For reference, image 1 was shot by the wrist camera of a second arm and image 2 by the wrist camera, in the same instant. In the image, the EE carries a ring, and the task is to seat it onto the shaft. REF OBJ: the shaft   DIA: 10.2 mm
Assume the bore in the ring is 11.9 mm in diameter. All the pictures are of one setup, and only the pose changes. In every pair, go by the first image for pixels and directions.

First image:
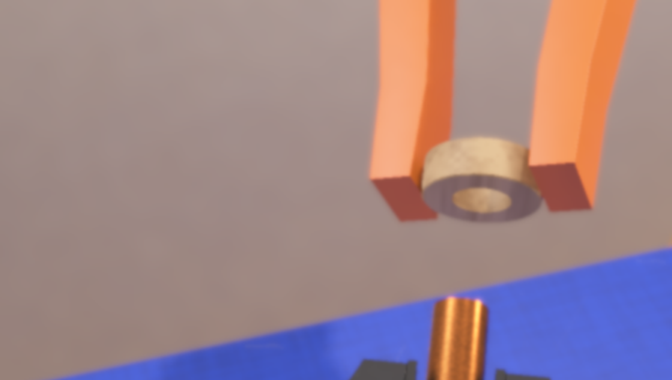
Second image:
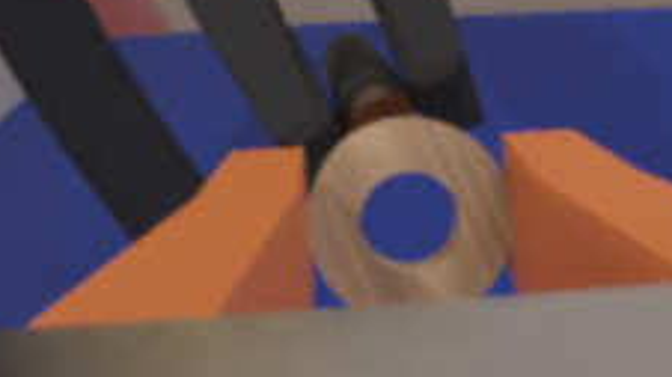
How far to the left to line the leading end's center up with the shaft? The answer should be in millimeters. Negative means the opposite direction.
2.1
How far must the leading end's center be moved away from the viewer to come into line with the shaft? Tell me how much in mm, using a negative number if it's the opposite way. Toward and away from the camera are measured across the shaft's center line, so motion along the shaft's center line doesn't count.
-6.4
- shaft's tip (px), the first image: (461, 309)
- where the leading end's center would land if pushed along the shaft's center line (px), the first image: (471, 323)
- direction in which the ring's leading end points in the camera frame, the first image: [-0.09, 0.91, -0.41]
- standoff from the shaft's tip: 26.5 mm

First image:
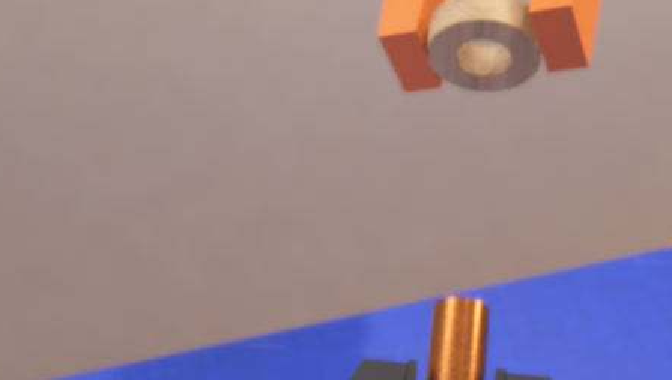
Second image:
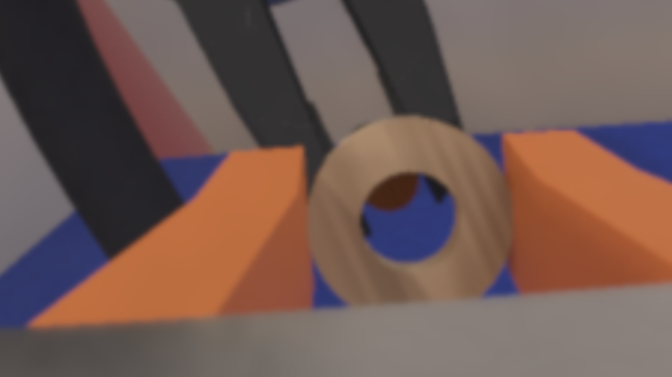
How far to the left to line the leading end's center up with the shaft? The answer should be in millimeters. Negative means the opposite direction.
0.0
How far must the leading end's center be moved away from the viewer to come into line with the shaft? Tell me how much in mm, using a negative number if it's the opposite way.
0.0
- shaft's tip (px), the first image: (461, 309)
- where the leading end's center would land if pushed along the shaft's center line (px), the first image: (461, 309)
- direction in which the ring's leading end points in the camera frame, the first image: [-0.10, 0.86, -0.51]
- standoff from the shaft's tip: 57.5 mm

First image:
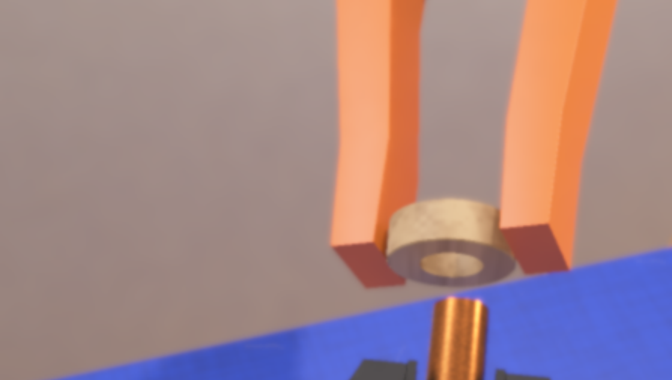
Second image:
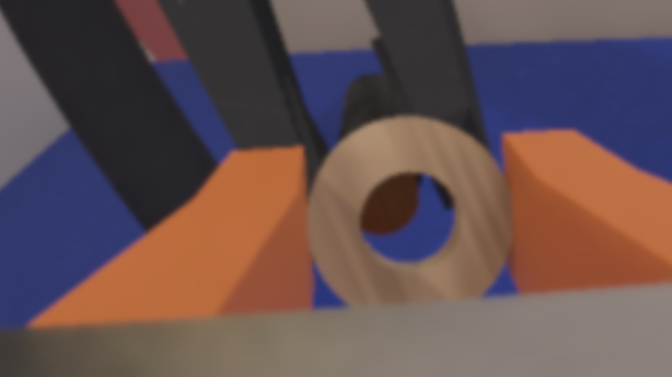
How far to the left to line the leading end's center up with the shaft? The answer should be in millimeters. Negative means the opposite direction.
-2.6
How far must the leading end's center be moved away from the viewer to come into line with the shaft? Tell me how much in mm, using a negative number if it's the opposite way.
-1.8
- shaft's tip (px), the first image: (461, 309)
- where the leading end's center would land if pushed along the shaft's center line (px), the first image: (446, 311)
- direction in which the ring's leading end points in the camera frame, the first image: [-0.05, 0.90, -0.44]
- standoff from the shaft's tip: 9.4 mm
